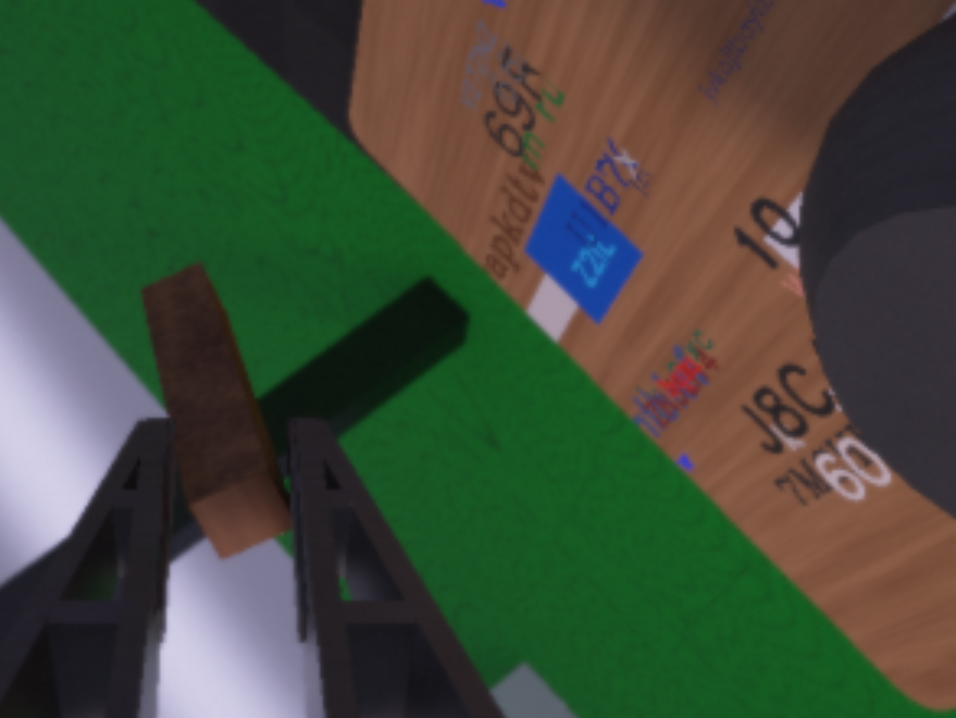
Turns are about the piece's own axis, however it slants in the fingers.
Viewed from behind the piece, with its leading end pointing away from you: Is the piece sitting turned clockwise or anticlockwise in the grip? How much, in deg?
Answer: anticlockwise, 23.2 deg
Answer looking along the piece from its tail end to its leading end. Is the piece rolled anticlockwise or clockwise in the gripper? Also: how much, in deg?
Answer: anticlockwise, 23.2 deg
